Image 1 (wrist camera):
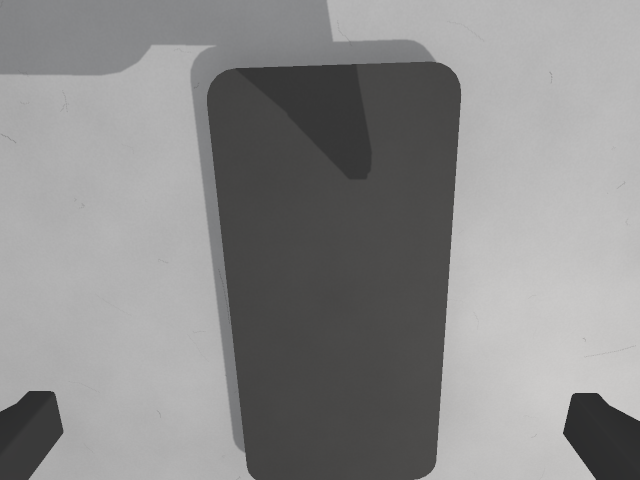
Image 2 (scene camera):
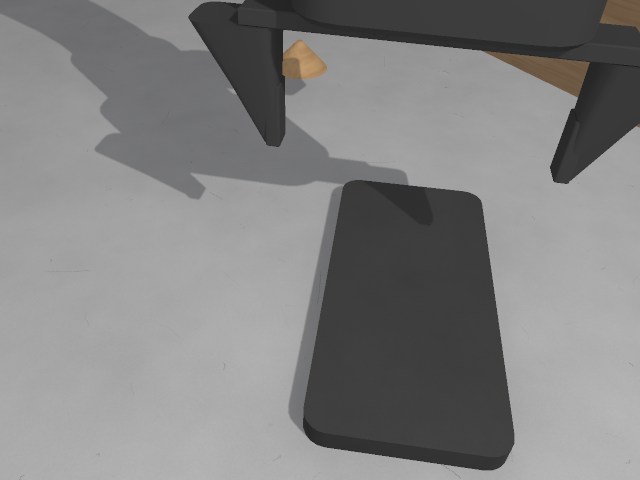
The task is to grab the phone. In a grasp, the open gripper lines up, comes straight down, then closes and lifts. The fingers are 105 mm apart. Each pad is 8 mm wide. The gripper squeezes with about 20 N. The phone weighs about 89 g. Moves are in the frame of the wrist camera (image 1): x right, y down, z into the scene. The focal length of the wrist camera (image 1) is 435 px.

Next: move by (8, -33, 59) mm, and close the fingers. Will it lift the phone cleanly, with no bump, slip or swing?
Yes

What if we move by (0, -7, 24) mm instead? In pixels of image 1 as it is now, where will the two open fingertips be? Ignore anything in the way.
(115, 349) and (514, 351)

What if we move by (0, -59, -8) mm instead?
(37, 117) and (588, 122)

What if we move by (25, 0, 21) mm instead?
(209, 378) and (618, 380)

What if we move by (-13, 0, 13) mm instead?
(40, 389) and (481, 391)

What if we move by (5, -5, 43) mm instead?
(161, 341) and (502, 342)

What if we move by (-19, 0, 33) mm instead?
(62, 365) and (432, 367)
